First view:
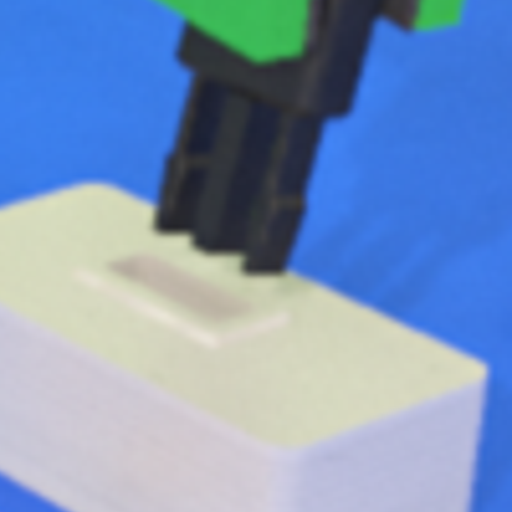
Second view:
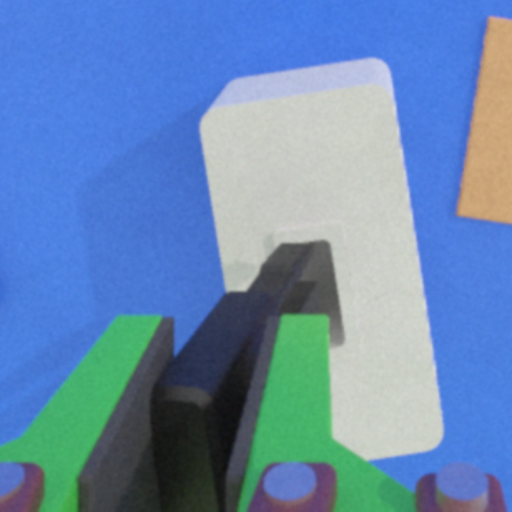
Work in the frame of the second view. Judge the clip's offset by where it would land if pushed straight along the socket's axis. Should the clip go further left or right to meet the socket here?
right
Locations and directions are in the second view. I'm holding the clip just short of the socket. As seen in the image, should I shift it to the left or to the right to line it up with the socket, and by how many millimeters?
To the right, 3 mm
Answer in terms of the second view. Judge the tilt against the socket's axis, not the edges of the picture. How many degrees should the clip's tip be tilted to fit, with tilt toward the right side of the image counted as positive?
-14°
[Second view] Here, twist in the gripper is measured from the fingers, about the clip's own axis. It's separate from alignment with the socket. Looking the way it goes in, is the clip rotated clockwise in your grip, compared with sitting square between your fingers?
No
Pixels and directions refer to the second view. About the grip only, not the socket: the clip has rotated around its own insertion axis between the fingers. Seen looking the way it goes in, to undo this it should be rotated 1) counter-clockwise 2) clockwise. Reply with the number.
2
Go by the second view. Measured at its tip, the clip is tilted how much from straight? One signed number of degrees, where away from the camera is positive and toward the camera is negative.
-5°
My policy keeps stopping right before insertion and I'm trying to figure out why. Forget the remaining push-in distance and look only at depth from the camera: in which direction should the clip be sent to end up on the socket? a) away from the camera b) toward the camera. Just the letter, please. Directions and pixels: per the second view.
a
